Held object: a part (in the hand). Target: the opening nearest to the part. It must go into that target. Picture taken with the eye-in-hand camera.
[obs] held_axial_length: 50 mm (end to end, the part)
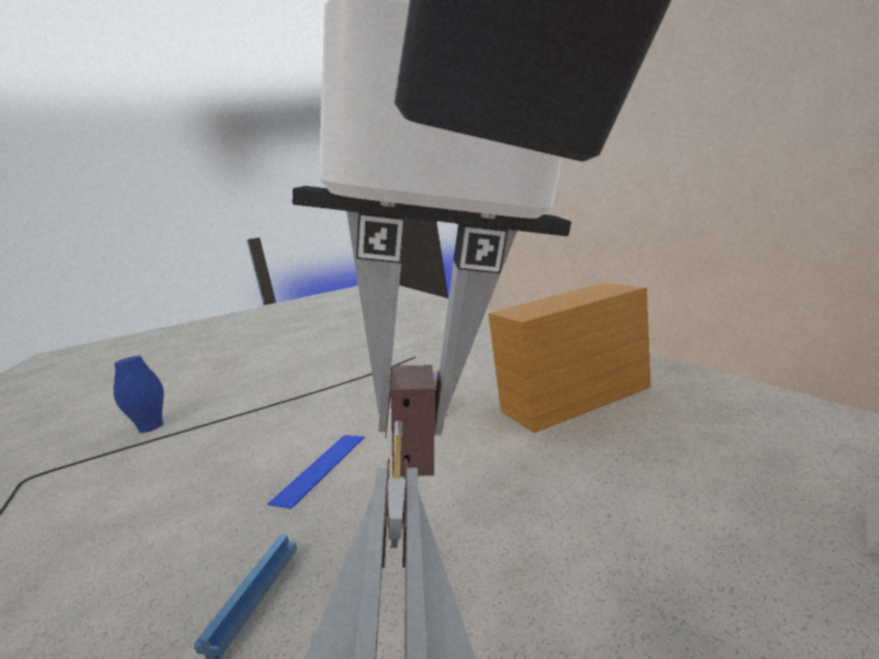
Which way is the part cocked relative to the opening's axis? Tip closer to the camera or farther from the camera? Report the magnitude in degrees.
Closer, 1°

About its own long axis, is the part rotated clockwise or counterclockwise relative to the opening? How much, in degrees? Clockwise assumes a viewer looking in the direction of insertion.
Can't tell exactly from this view: probably between 8° clockwise and 24° counterclockwise. A closer look or another angle would help.

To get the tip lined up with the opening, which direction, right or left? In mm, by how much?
Right, 3.0 mm

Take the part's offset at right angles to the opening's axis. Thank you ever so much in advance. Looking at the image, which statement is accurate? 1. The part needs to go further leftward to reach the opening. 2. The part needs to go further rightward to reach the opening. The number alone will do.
2

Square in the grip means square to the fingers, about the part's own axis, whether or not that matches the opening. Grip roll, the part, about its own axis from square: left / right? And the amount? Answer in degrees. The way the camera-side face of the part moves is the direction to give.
Unclear from this view: somewhere between 22° left and 10° right. I'd look again from closer, or from another side.

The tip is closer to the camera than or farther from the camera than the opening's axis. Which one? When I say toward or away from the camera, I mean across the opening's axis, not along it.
Farther

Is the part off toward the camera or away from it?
away
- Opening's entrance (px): [406, 402]
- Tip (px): [398, 424]
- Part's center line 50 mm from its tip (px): [395, 528]
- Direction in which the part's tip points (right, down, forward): [-0.08, -0.34, 0.94]
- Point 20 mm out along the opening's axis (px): [406, 429]
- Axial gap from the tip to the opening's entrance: 13.6 mm
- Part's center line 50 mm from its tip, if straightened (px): [394, 524]
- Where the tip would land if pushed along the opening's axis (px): [398, 406]
